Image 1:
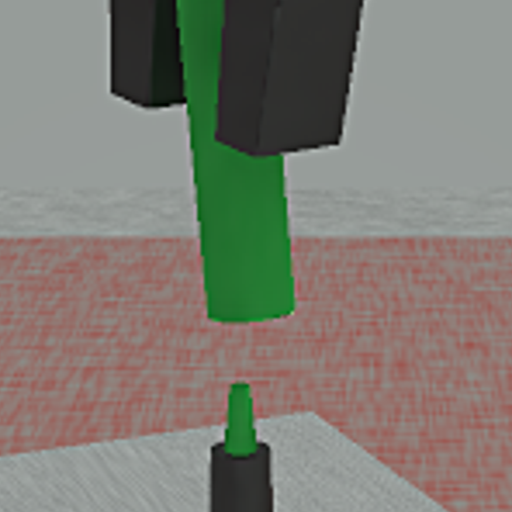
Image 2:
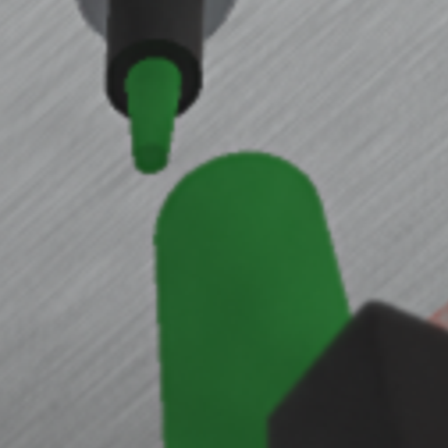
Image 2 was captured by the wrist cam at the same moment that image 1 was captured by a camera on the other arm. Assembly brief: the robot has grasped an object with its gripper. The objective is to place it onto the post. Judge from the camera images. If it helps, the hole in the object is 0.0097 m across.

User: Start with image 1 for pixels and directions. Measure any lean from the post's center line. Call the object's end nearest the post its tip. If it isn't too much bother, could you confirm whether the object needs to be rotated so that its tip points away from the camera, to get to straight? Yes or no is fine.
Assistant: Yes

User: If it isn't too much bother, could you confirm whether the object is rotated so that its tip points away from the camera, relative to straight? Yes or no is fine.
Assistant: No
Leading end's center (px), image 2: x=239, y=228
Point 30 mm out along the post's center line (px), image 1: x=237, y=165
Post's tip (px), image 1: x=239, y=385
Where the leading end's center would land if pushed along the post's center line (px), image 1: x=252, y=371

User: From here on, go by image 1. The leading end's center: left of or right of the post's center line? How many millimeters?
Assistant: Right, 1.7 mm

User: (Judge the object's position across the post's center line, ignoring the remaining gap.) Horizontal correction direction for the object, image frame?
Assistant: left
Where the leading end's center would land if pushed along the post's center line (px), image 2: x=234, y=146
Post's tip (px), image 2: x=150, y=159
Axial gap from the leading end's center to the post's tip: 8.2 mm
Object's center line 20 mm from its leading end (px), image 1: x=238, y=166
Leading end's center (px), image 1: x=251, y=314

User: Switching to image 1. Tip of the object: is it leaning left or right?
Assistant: Right.

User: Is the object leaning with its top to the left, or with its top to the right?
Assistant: Top to the left

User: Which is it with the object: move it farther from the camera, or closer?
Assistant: Move it closer to the camera, 6.3 mm.
